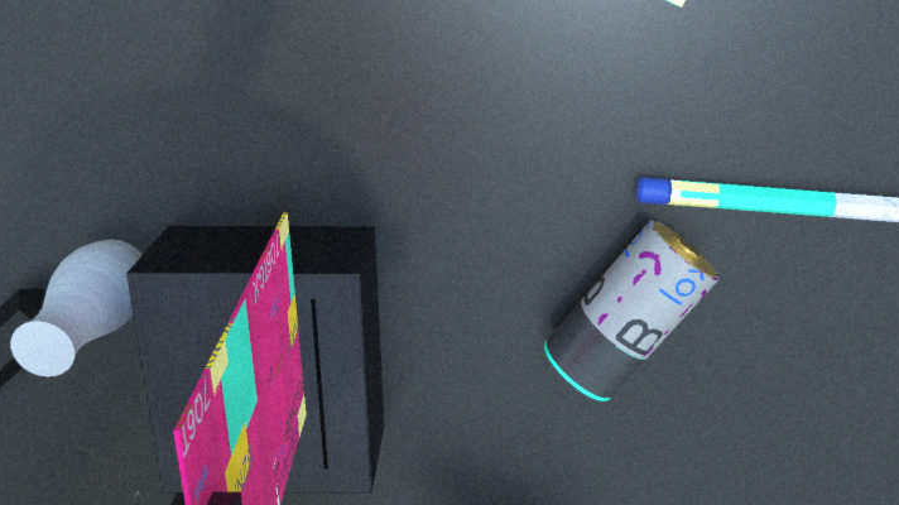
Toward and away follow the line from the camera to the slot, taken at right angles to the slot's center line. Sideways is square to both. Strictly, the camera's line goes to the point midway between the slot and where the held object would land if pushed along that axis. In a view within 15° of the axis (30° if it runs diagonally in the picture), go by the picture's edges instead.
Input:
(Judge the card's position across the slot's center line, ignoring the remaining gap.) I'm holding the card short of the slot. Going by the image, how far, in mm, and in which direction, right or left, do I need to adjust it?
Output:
11.8 mm, right

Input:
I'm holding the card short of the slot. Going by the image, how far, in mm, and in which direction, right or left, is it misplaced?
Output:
11.8 mm, left

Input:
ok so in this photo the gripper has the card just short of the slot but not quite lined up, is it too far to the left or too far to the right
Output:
too far to the left

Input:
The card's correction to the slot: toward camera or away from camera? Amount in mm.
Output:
Away from camera, 32.7 mm.

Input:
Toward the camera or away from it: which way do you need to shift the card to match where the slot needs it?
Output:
Away
